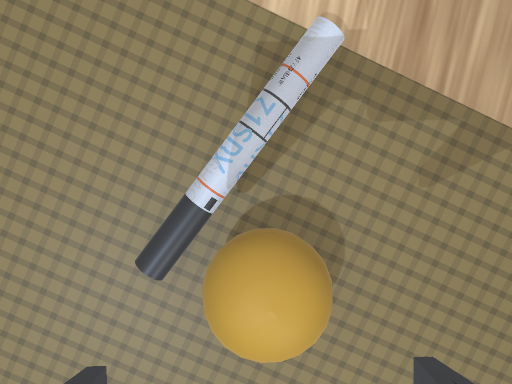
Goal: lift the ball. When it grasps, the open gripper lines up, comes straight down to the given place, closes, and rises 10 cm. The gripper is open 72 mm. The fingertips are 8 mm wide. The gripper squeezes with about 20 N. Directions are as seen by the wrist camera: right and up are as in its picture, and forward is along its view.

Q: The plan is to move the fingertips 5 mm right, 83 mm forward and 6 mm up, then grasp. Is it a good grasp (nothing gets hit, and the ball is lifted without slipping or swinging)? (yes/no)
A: yes
